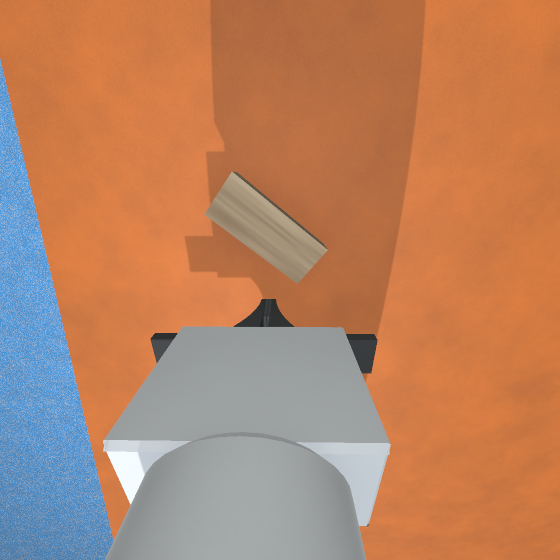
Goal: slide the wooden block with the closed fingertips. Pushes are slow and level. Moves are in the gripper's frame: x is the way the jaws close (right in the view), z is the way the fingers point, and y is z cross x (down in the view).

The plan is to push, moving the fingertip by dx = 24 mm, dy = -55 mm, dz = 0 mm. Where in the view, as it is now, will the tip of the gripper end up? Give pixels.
(305, 232)

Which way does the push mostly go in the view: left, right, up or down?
up

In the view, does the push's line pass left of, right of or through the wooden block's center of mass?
Right of it

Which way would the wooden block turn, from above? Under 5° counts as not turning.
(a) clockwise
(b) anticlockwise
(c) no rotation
b
